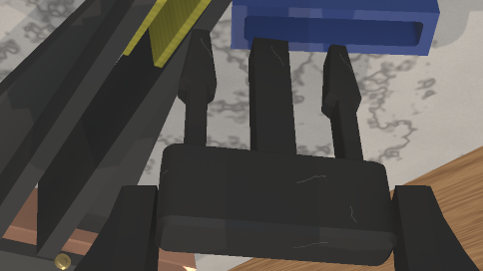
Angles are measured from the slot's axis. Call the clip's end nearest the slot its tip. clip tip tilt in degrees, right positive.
-2

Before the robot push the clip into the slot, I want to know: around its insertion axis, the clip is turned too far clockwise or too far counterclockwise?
Too far clockwise

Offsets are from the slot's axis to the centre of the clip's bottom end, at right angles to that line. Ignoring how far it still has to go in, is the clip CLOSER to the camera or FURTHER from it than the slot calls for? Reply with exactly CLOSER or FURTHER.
FURTHER

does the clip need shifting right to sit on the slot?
yes

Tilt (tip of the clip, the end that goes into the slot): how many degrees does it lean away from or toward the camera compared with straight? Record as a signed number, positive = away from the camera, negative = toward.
2°

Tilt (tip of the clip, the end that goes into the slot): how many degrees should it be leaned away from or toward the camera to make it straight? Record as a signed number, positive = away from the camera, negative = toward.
-2°

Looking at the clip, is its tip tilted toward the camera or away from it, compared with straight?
away

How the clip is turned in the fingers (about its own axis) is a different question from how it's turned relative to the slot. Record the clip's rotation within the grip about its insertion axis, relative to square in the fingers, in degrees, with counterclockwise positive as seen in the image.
-11°

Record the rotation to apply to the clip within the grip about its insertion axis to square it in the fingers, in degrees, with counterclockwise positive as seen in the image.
+11°

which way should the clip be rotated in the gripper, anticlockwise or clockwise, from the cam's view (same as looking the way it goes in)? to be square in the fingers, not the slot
anticlockwise
